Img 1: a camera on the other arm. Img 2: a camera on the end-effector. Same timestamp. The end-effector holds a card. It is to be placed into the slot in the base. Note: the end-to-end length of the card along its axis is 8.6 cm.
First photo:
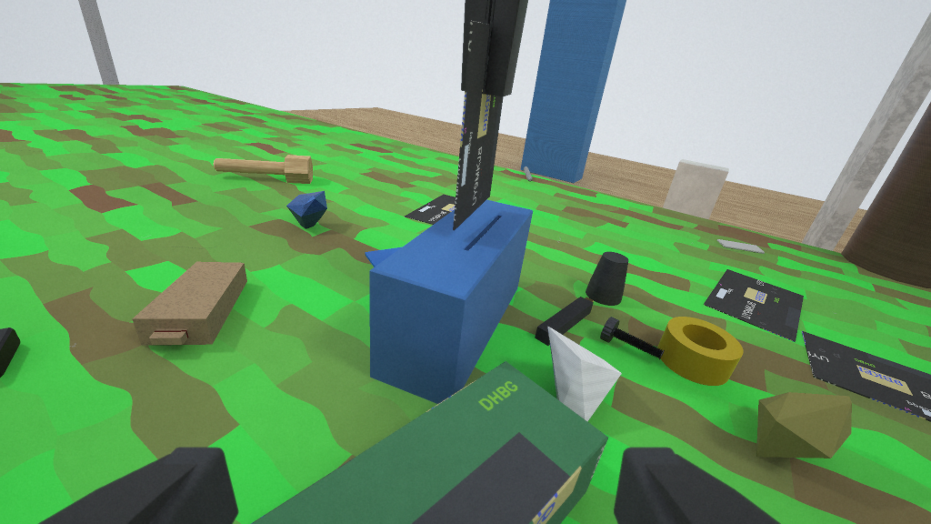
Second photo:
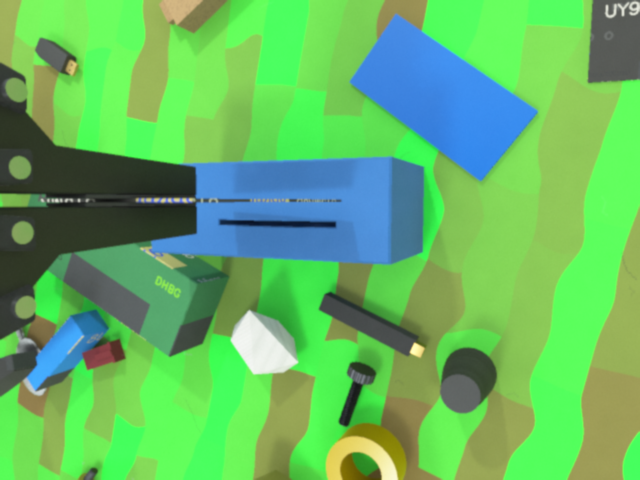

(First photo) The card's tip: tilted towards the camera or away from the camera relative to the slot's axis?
Away

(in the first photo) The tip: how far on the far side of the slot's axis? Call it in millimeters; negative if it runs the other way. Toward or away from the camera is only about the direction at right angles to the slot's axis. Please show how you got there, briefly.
The first photo: tip at (473, 211), slot at (484, 230)
The second photo: tip at (280, 200), slot at (274, 223)
Let g be the gap along the axis, d the offset away from the first photo's camera, and s the offset to the right in the first photo
s ≈ -7.4 mm
In the first photo it looks 8.9 mm out along the axis: 0.93 g + 0.38 d + 0.01 s = 8.9
In the second photo it looks -3.3 mm out along the axis: 0.48 g - 0.86 d - 0.19 s = -3.3
Solving: g = 6.0 mm, d = 8.8 mm
So: 8.8
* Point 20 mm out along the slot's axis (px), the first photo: (490, 193)
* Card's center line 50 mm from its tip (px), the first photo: (484, 114)
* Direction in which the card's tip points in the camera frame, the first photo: [-0.09, 0.86, 0.51]
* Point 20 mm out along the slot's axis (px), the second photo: (249, 225)
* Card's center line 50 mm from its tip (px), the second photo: (200, 200)
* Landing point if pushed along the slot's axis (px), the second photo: (287, 200)
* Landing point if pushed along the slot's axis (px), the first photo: (471, 222)
